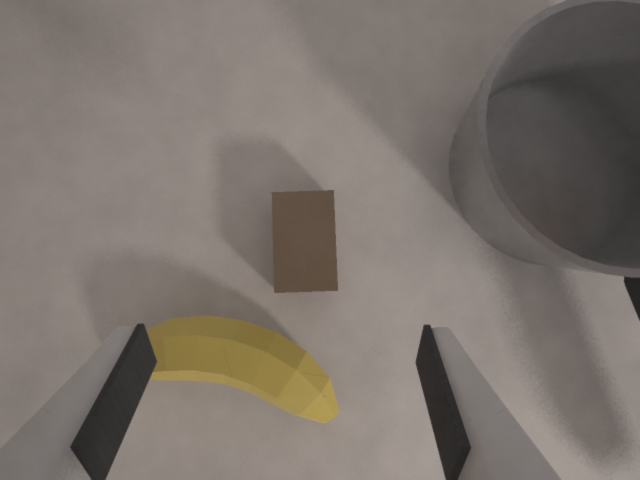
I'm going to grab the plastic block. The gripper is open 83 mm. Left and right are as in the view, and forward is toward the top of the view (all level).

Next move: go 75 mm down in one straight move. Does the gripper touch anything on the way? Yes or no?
Yes
